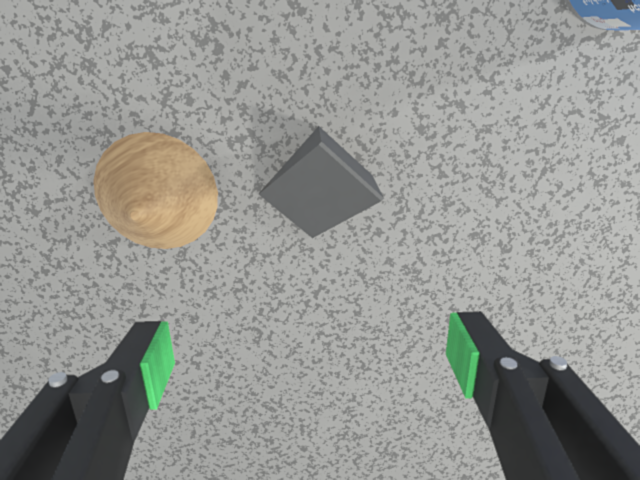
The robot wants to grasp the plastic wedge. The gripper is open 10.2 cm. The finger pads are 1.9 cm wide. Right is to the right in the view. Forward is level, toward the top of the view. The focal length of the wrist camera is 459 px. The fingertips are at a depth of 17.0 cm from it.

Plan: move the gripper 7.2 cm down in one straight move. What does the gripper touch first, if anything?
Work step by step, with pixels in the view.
Path of the gripper's tip: (310, 337) to (308, 254)
Height above the table: 13.4 cm to 6.2 cm
Nothing is in the way.
Answer: Nothing
